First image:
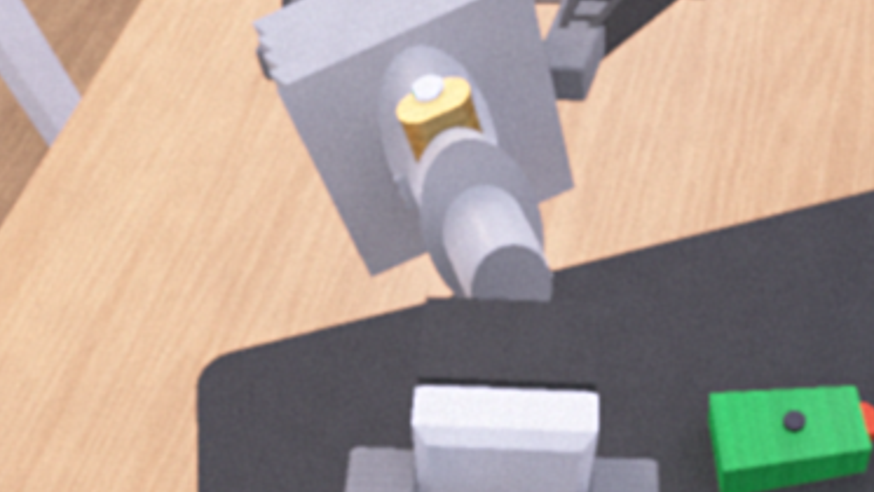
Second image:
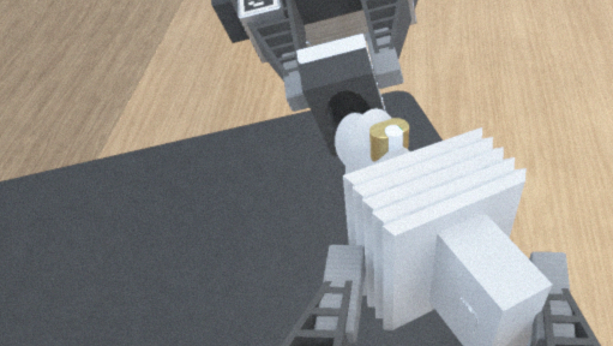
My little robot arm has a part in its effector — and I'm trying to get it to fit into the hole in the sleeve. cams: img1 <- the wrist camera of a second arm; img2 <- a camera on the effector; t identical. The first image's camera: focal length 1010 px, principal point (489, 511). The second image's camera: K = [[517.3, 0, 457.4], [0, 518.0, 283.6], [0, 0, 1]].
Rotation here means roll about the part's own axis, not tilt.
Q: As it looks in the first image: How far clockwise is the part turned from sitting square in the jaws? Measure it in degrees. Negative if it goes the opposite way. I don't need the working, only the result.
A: -5
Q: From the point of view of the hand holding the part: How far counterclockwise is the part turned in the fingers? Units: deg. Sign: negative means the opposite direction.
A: -5
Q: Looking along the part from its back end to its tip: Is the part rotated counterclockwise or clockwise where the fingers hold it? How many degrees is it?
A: 5° clockwise
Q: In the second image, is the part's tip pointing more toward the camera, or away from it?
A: away
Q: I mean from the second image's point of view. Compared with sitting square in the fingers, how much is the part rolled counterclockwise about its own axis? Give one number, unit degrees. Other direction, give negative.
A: -5
